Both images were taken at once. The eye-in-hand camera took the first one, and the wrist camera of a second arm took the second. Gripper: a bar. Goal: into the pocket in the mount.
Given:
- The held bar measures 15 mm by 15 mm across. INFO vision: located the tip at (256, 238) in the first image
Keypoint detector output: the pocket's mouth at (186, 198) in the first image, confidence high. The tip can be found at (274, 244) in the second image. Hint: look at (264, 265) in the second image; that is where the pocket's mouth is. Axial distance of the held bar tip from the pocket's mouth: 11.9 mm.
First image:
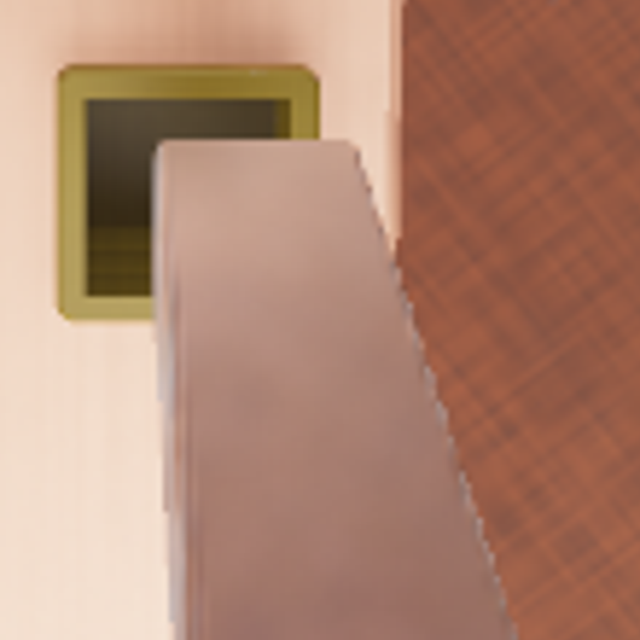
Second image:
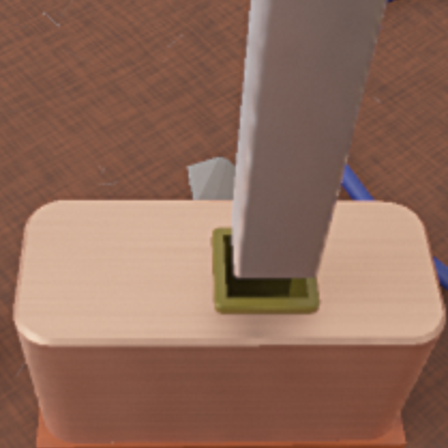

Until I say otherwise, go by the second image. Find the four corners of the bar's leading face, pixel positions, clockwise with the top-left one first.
(231, 213), (310, 214), (319, 277), (234, 277)
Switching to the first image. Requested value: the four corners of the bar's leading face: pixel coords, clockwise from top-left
(155, 139), (359, 139), (355, 335), (154, 335)
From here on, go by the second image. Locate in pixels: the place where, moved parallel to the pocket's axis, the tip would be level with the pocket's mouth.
(267, 284)
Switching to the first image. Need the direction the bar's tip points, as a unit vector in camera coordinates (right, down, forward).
[0.00, -0.25, 0.97]
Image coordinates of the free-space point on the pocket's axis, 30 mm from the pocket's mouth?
(198, 315)
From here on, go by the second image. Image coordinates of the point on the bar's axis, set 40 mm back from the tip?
(305, 56)
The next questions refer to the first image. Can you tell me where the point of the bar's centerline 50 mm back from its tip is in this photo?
(297, 477)
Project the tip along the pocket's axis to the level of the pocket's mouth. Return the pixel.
(248, 195)
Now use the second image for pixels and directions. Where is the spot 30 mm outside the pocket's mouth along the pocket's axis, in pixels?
(282, 151)
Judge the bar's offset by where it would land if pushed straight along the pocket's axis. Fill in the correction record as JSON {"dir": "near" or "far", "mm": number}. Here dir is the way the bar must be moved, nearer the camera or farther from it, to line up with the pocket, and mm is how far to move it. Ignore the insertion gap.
{"dir": "far", "mm": 5}
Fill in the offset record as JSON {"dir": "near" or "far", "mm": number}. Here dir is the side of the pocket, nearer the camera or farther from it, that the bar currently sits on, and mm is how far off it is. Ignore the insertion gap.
{"dir": "near", "mm": 5}
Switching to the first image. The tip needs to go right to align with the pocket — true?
no
